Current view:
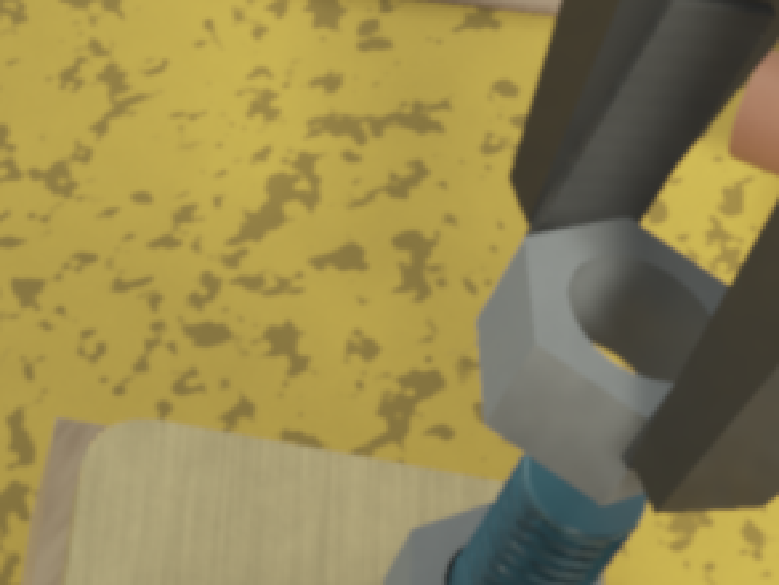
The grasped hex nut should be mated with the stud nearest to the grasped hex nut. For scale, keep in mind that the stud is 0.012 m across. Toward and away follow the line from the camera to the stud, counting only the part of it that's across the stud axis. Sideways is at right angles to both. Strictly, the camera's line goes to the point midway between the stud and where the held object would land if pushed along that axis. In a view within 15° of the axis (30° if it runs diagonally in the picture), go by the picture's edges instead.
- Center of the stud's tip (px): [587, 480]
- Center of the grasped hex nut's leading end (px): [587, 399]
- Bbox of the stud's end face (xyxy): [525, 424, 649, 537]
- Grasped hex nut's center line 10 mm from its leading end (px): [642, 318]
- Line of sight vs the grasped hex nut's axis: 48°
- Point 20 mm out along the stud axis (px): [681, 345]
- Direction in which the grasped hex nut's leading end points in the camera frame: [-0.39, 0.58, 0.71]
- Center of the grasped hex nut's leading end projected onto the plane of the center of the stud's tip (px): [541, 469]
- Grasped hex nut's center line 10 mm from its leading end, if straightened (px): [635, 326]
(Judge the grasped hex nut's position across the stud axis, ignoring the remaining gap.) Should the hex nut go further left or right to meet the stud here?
right
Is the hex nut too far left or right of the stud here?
left
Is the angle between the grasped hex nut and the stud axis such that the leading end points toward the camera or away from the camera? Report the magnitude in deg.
7° toward
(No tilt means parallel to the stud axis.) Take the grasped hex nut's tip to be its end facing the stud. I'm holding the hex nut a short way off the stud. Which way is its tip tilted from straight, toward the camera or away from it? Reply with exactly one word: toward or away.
toward
